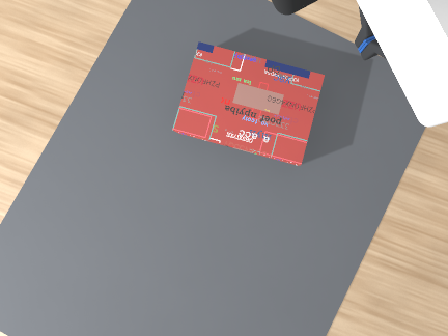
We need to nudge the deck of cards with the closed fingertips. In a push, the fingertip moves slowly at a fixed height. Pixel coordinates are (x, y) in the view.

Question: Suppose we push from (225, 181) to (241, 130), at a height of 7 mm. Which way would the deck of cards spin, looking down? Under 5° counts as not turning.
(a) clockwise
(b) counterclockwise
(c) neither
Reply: c
